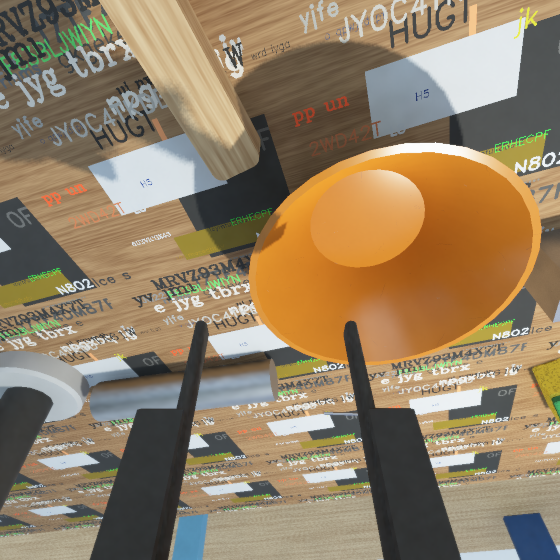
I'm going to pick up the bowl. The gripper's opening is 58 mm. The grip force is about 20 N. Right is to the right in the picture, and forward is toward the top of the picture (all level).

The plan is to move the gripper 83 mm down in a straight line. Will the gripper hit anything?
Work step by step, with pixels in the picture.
Path of the gripper's tip: (276, 327) to (276, 223)
Height above the table: 94 mm to 11 mm
Nothing is in the way.
Answer: No.
